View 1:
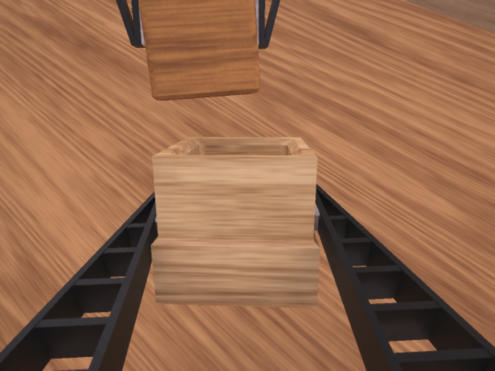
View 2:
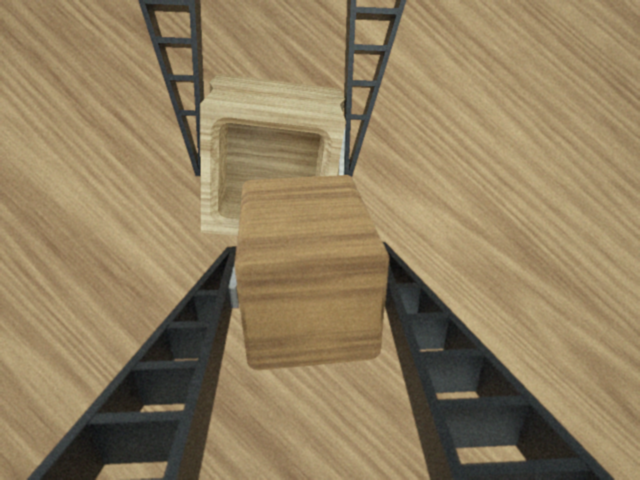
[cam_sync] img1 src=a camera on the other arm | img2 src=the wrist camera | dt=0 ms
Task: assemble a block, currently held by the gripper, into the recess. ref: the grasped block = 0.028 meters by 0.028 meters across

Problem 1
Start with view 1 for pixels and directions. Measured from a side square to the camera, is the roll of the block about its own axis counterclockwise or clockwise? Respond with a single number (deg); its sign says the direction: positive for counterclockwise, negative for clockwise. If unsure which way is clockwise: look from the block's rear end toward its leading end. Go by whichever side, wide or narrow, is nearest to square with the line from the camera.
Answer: -1
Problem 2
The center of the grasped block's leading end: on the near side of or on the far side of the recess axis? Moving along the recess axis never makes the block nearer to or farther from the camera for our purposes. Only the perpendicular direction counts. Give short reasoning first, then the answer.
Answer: View 1: leading end at (208, 96), recess at (239, 145)
View 2: leading end at (300, 225), recess at (269, 180)
Let g be the gap along the axis, d the offset away from view 1's camera, and s the offset to the right in view 1
s ≈ -8.6 mm
In view 1 it looks 14.1 mm out along the axis: 0.99 g + 0.14 d + 0.01 s = 14.1
In view 2 it looks 10.3 mm out along the axis: 0.38 g + 0.91 d + 0.18 s = 10.3
Solving: g = 13.3 mm, d = 7.5 mm
Answer: far side
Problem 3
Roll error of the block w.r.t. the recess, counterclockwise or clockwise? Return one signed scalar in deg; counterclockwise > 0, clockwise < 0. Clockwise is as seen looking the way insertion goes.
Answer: 8
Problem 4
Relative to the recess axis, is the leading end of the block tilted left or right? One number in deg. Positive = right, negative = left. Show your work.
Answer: Leading end at (208, 96)
20 mm back along its center line: (201, 22)
If it were straight, that would be at (206, 22)
The difference has a component of 5.2 px left
At about 3.63 px/mm, that's 5.2 / 3.63 = 1.4 mm
Its rear end leans asin(1.4 / 20) = 4° that way, so its leading end points right
Answer: 4
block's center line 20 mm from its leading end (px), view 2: (306, 267)
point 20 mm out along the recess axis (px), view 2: (264, 211)
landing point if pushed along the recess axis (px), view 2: (300, 204)
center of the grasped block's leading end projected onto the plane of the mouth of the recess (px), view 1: (210, 141)
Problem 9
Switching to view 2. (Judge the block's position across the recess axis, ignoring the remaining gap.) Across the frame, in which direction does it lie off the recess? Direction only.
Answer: right
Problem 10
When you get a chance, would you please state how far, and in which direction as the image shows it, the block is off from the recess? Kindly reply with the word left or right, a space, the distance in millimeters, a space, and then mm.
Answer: right 9.3 mm
